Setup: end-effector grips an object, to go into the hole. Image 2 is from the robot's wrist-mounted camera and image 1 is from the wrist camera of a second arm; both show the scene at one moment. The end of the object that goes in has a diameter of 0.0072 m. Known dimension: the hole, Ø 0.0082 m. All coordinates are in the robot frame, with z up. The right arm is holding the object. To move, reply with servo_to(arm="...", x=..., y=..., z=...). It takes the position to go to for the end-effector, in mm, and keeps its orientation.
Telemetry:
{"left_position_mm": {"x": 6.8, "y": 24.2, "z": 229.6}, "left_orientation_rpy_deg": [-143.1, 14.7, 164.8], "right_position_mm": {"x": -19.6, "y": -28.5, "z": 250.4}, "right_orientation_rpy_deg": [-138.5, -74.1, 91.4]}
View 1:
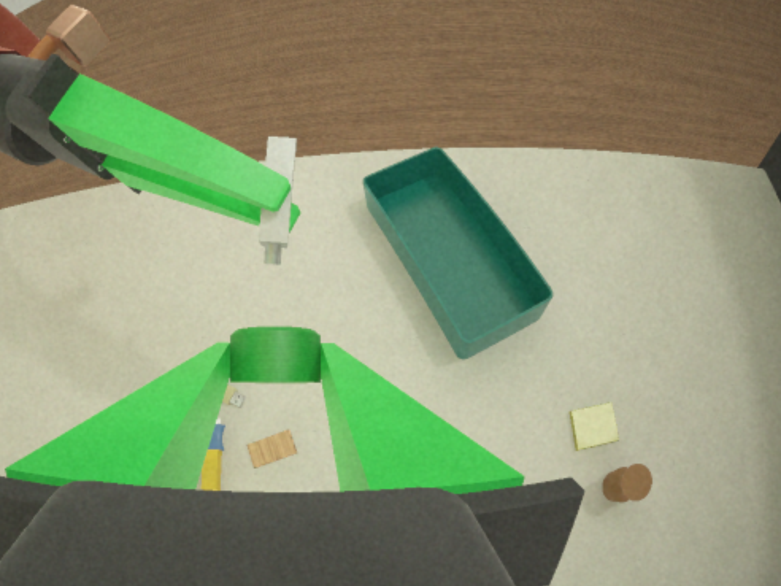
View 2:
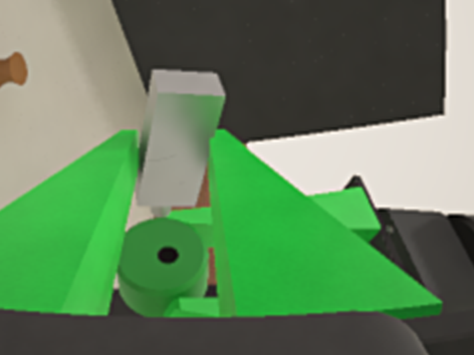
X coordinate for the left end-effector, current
6.8 mm
